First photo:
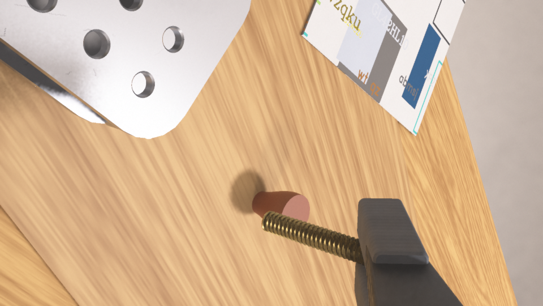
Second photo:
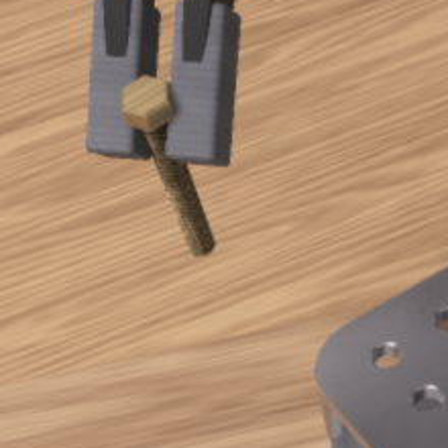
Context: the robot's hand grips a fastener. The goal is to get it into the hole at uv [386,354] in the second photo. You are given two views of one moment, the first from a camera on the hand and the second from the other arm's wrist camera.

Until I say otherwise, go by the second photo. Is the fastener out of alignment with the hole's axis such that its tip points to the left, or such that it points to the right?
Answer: Right
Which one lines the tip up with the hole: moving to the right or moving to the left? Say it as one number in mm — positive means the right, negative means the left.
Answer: +36
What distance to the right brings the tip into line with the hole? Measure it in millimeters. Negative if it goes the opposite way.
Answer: +36
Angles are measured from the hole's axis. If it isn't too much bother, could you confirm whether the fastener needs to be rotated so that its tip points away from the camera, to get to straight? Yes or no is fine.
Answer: No
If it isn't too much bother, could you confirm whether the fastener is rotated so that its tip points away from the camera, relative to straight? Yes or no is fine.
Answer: Yes
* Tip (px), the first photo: (267, 220)
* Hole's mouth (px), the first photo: (143, 84)
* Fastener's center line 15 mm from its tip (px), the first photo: (312, 235)
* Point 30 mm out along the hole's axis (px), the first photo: (206, 97)
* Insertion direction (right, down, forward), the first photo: [-0.71, -0.20, 0.67]
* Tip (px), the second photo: (202, 246)
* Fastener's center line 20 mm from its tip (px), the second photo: (178, 183)
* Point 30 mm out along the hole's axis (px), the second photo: (374, 265)
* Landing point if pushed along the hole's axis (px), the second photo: (238, 372)
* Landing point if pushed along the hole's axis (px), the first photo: (179, 184)
